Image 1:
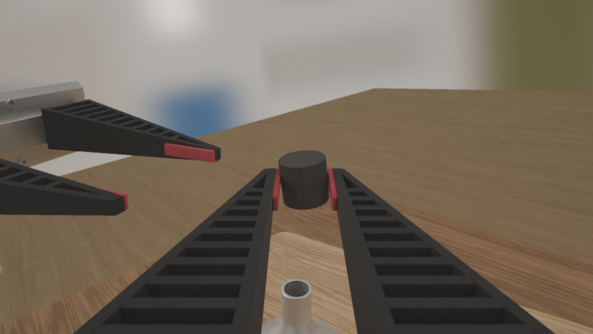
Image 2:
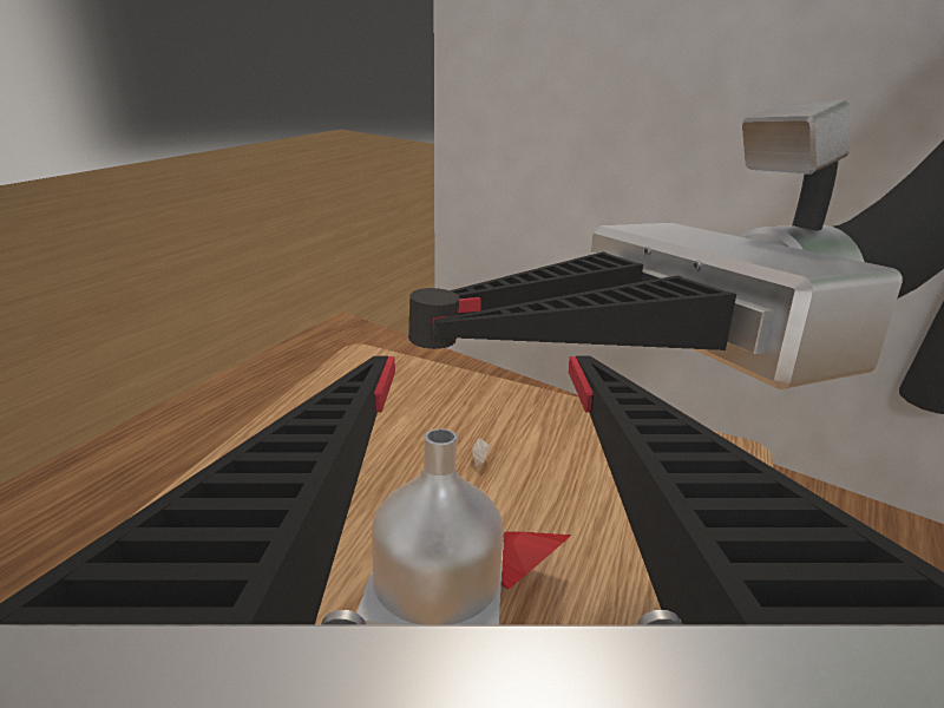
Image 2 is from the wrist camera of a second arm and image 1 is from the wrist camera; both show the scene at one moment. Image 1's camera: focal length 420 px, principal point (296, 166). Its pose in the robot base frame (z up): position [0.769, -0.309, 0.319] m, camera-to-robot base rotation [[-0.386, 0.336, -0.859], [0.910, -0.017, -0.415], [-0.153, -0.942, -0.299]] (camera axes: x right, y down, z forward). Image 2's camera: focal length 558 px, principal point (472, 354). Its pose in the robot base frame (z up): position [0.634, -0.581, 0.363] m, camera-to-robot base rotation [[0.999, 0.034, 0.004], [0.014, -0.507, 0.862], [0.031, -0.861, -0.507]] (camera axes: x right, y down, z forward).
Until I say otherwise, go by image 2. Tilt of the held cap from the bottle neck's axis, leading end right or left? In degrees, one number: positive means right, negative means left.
-2
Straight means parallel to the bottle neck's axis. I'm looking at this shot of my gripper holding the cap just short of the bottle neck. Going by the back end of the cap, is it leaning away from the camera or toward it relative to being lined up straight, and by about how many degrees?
Toward the camera, 6°
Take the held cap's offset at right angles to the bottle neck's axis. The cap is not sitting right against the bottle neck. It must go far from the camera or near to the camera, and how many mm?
Near to the camera, by 2.8 mm.
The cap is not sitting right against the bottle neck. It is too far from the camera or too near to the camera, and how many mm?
Too far from the camera, by 2.8 mm.
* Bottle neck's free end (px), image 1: (296, 288)
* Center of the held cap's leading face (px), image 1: (306, 199)
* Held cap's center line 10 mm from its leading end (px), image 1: (303, 177)
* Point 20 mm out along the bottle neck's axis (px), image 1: (296, 251)
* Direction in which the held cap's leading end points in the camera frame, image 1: [0.10, 0.92, 0.37]
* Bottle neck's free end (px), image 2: (440, 436)
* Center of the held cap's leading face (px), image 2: (432, 338)
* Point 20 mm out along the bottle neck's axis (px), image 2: (442, 394)
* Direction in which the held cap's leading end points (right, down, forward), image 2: [-0.08, 0.89, 0.44]
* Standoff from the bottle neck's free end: 43.9 mm
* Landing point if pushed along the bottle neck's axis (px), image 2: (430, 432)
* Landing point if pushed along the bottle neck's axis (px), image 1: (305, 283)
